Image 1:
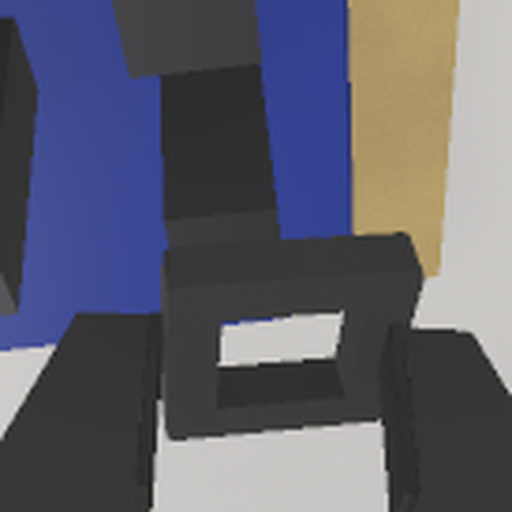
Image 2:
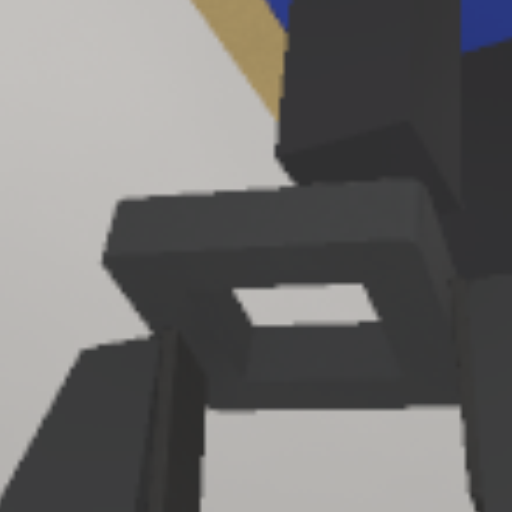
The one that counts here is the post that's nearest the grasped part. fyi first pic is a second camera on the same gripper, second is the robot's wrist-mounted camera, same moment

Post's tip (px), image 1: x=227, y=253
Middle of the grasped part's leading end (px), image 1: x=278, y=320
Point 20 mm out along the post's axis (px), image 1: x=240, y=434
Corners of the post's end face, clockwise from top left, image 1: x=163, y=221, x=277, y=208, x=285, y=283, x=180, y=295
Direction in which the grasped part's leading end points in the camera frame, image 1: [-0.18, -0.76, 0.62]
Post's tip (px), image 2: x=370, y=184
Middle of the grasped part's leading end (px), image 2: x=308, y=277
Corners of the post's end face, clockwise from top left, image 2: x=274, y=157, x=409, y=119, x=462, y=209, x=335, y=241
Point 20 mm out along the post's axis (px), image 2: x=359, y=424
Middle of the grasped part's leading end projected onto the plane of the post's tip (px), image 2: x=314, y=190
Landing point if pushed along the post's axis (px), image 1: x=270, y=254
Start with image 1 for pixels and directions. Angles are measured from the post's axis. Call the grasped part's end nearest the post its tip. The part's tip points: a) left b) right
a
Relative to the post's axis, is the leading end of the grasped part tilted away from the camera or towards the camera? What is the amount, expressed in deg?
1° away
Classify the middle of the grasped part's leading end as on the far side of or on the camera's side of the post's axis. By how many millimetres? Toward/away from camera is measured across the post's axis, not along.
0.7 mm to the far side
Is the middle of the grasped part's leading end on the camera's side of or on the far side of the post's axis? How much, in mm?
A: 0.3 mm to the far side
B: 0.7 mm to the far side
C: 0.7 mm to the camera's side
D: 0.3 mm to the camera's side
B
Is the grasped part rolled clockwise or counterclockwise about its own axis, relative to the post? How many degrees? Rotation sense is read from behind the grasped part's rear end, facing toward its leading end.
10° clockwise
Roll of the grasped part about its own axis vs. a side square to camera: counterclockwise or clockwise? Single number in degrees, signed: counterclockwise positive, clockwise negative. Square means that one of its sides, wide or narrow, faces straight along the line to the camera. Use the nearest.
-14
